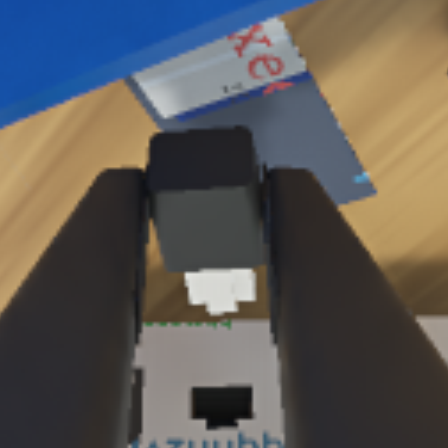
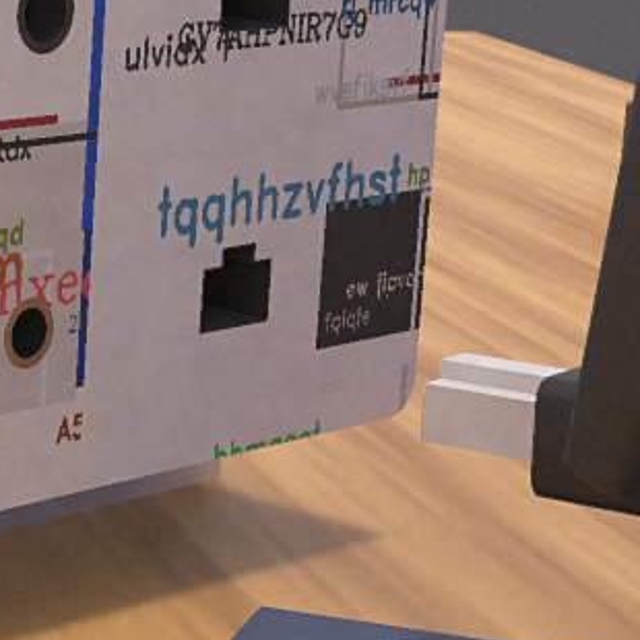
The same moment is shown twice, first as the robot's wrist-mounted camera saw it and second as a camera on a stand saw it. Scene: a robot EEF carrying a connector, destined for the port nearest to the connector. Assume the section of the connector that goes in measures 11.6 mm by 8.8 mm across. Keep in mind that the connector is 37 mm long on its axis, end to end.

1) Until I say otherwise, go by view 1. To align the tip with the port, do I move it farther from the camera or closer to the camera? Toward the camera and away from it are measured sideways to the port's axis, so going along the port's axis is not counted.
closer

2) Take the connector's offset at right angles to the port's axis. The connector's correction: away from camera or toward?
Toward the camera.

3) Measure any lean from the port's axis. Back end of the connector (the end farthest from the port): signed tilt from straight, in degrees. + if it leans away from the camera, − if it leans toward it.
-1.5°

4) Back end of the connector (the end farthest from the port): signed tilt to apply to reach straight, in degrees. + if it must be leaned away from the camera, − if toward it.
1.5°

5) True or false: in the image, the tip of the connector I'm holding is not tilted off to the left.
True

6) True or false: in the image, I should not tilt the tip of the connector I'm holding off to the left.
False
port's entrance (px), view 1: [222, 402]
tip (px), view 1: [222, 288]
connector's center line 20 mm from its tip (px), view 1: [211, 223]
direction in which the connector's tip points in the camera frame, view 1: [0.11, 0.62, 0.77]
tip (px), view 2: [448, 403]
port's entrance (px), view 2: [235, 295]
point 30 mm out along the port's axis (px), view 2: [446, 341]
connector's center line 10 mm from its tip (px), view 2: [529, 418]
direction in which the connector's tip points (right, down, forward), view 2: [-0.74, -0.15, 0.65]
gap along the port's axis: 31 mm
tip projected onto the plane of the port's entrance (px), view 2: [228, 352]
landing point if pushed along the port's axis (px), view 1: [224, 374]
